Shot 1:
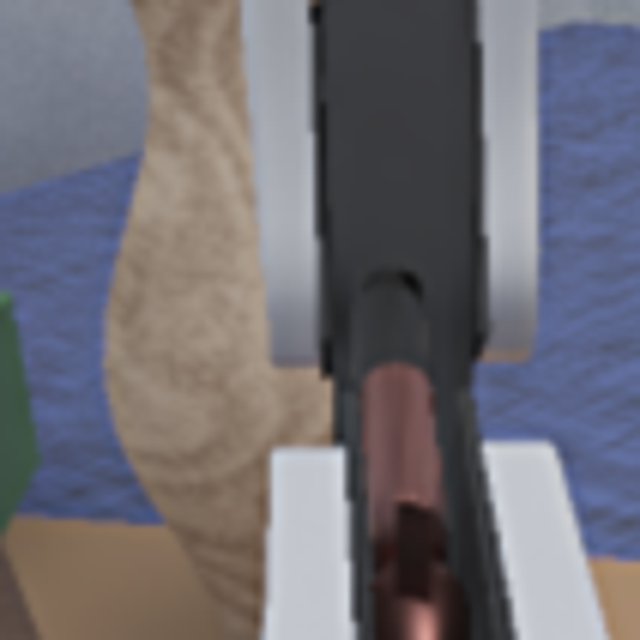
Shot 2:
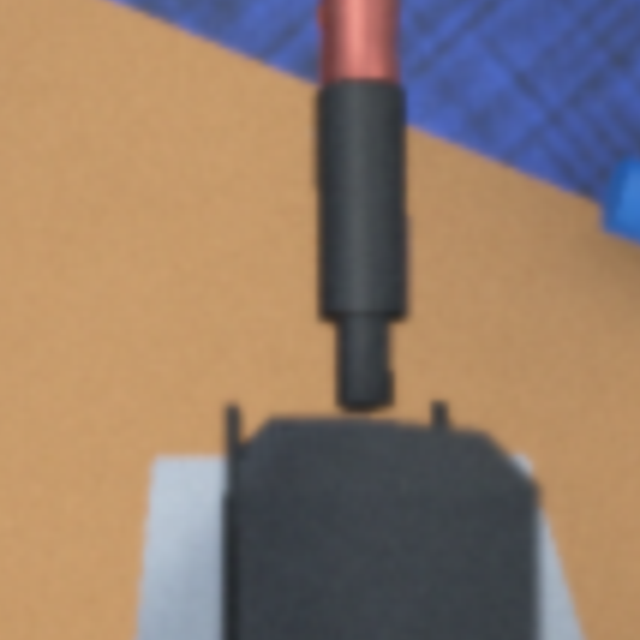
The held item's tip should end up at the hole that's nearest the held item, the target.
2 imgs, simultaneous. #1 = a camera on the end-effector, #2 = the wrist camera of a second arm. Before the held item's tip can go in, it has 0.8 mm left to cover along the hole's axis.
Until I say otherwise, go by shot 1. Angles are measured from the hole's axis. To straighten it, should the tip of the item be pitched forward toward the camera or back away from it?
The tip should be pitched back away from the camera.
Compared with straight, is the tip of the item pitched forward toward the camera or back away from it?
The tip is pitched forward toward the camera.
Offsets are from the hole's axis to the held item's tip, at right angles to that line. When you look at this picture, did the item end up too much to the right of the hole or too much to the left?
left
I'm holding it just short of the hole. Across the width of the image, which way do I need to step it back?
To the right.
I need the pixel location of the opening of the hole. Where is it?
(399, 293)
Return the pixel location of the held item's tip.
(384, 288)
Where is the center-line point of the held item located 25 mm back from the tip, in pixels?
(398, 428)
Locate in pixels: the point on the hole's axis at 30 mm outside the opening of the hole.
(419, 413)
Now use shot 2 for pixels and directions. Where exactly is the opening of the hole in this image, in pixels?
(344, 421)
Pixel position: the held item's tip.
(364, 408)
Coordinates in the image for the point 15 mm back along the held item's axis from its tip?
(361, 182)
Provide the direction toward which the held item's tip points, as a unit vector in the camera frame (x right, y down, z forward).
[0.01, 1.00, -0.08]
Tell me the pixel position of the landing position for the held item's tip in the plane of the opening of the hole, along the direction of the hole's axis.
(364, 421)
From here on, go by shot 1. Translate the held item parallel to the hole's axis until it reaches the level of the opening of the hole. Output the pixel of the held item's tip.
(384, 285)
